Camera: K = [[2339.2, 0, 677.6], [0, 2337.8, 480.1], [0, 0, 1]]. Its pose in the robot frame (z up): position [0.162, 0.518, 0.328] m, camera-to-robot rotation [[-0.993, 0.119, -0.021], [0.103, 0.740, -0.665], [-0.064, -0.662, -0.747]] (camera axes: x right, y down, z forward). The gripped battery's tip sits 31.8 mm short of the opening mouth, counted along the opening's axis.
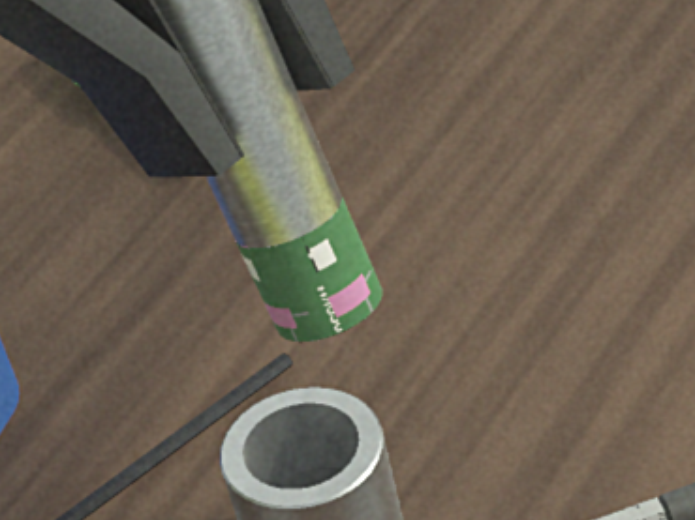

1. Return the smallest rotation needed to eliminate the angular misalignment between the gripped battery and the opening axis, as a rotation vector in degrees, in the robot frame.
[-15, -12, 0]

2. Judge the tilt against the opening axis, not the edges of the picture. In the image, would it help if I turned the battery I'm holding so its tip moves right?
No

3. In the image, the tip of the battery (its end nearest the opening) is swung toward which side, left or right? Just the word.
right

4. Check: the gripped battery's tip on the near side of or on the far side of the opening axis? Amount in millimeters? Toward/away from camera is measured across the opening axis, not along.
Near side, 3.0 mm

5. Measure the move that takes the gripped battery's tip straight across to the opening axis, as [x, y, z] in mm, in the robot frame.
[10.7, -1.1, 0.0]

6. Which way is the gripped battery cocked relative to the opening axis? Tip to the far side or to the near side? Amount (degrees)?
Near side, 17°

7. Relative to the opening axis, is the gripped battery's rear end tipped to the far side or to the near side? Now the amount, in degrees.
Far side, 17°

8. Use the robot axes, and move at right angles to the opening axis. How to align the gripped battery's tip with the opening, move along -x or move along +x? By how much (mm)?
+x, 10.7 mm

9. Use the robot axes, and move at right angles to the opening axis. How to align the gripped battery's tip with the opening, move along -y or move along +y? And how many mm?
-y, 1.1 mm

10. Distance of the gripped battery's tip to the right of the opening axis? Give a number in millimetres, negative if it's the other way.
10.3

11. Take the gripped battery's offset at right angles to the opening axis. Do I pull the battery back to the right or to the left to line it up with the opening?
left

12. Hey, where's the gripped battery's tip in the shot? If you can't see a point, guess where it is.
x=330, y=311

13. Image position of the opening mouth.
x=300, y=445

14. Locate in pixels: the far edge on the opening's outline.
x=291, y=405

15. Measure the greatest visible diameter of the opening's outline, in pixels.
118 px

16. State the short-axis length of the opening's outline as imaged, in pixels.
83 px

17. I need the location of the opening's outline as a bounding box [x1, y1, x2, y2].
[242, 403, 359, 489]

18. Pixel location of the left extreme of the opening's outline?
x=243, y=459

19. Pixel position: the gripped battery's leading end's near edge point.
x=335, y=337

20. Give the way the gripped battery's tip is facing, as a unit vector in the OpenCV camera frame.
[0.29, 0.79, 0.55]

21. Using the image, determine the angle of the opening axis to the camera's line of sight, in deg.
44°

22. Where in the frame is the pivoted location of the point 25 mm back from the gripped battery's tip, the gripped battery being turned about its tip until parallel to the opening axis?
x=302, y=196

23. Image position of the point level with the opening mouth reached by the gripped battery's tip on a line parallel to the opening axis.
x=362, y=442
